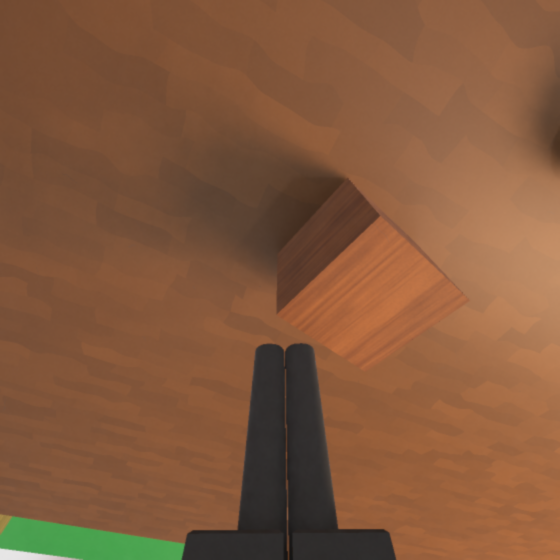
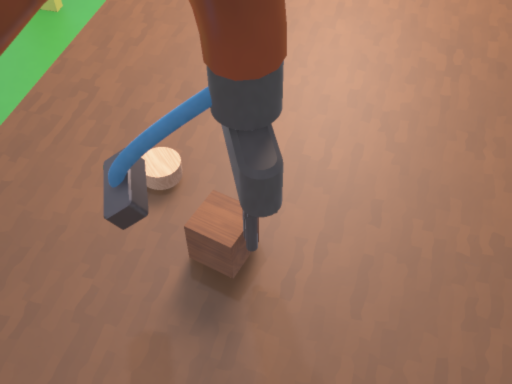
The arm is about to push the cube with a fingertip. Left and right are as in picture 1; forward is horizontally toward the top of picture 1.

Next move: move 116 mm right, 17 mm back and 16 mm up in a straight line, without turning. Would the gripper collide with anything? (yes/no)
no
